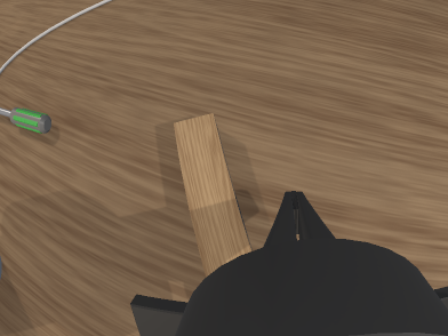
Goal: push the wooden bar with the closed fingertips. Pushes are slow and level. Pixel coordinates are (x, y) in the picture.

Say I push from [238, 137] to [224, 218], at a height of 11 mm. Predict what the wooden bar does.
It slides along with almost no turn.
